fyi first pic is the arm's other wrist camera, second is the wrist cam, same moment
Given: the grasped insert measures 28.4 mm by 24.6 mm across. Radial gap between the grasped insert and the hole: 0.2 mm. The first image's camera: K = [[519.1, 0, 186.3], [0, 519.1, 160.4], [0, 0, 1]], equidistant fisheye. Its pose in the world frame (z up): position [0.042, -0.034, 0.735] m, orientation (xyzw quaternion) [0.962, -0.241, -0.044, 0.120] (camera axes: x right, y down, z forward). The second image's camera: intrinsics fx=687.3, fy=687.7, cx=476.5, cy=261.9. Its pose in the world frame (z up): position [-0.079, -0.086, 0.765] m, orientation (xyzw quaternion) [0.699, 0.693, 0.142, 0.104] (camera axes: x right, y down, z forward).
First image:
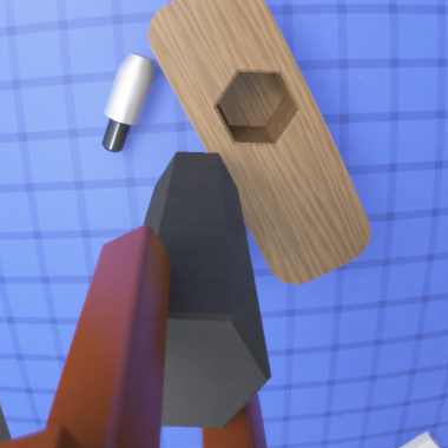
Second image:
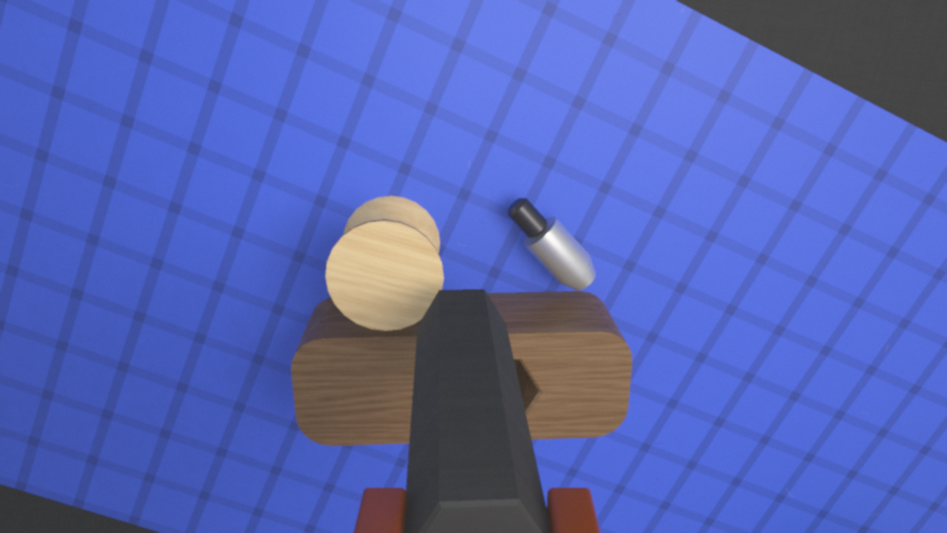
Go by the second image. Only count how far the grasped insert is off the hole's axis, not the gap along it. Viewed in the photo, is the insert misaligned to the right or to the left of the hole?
Left
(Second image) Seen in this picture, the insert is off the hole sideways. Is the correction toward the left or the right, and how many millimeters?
Toward the right, 9.1 mm
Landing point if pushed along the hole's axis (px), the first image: (196, 179)
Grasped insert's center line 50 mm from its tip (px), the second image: (468, 406)
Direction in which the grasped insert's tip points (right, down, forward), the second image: [-0.05, -0.33, 0.94]
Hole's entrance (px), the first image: (257, 108)
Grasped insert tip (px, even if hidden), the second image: (461, 324)
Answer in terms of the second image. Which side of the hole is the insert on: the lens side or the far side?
the lens side
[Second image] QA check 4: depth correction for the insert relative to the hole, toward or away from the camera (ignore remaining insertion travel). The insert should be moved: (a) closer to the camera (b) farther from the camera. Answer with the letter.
b
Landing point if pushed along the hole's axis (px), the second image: (461, 313)
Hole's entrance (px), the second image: (498, 393)
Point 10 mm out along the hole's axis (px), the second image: (500, 409)
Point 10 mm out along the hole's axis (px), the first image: (261, 113)
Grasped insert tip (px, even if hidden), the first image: (196, 186)
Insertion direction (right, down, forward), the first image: [0.03, -0.25, 0.97]
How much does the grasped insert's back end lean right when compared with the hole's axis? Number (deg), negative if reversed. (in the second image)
0
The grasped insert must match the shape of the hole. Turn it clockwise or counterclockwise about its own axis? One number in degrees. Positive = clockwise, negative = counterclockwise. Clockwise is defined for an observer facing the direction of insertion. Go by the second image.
0
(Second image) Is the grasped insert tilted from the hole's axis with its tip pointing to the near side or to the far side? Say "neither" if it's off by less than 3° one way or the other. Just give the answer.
neither
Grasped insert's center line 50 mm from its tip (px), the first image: (193, 246)
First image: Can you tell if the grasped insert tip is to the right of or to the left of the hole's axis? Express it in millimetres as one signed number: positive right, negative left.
-21.2
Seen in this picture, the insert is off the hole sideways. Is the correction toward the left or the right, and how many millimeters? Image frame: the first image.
Toward the right, 21.2 mm
